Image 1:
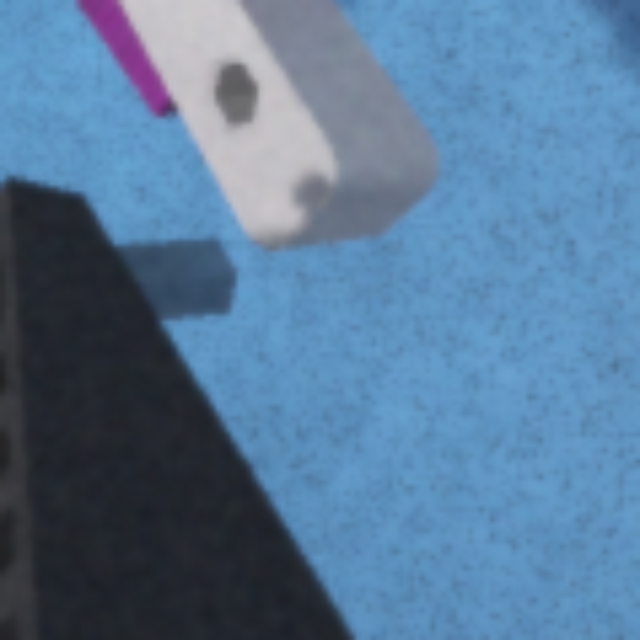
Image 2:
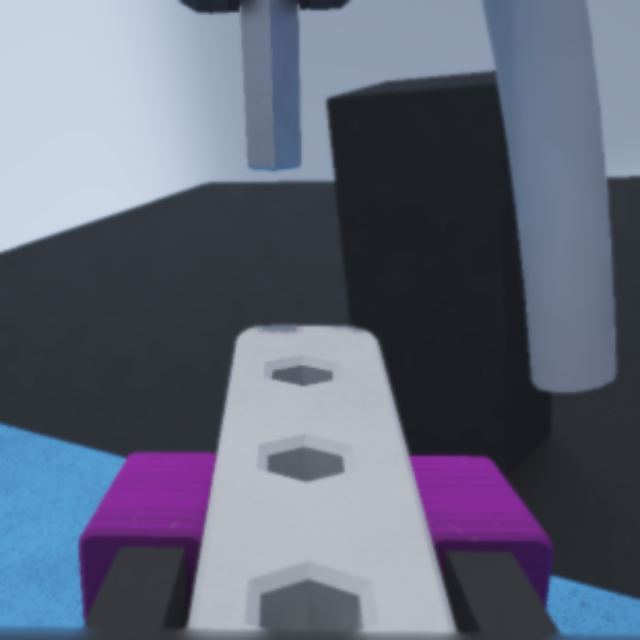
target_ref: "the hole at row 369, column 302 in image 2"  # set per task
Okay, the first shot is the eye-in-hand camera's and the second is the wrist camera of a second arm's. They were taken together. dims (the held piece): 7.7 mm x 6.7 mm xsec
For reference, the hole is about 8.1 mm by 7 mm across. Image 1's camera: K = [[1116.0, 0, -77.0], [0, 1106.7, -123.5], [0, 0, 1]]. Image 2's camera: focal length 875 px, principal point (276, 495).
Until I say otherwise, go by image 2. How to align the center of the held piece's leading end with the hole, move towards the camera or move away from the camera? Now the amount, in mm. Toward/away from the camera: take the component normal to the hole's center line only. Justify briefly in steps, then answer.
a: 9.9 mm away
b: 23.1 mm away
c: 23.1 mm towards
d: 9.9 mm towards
Image 2: tip at (274, 166), hole at (302, 369)
Image 1: tip at (213, 275), hole at (230, 94)
Let g be the gap along the axis, d the offset away from image 2's camera, and s the offset to the right in image 2
s ≈ -3.7 mm
In image 2 it looks 25.4 mm out along the axis: 0.94 g + 0.35 d + 0.01 s = 25.4
In image 1 it looks 16.8 mm across the axis (down is positive): 0.82 d + 0.57 s = 16.8
Solving: g = 18.5 mm, d = 23.1 mm
=> c
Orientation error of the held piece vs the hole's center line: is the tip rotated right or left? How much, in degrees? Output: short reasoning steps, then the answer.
Tip at (274, 166)
10 mm back along its center line: (271, 79)
If it were straight, that would be at (274, 78)
The difference has a component of 3.3 px left
At about 8.28 px/mm, that's 3.3 / 8.28 = 0.4 mm
Its rear end leans asin(0.4 / 10) = 2° that way, so its tip points right
=> right, 2°
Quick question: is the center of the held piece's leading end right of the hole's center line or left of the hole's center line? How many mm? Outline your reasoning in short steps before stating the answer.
Tip at (274, 166), hole at (302, 369)
Gap along the axis ≈ 18.6 mm
Pushed straight in, it lands at (273, 310)
Its miss has a component of 29.6 px left
Scale that way ≈ 8.01 px/mm
Offset = 29.6 / 8.01 = 3.7 mm
=> left, 3.7 mm
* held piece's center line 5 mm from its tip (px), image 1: (172, 278)
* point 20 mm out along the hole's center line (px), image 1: (89, 101)
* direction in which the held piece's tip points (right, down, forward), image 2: [0.03, 0.87, 0.50]
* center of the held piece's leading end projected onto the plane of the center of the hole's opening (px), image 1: (355, 254)
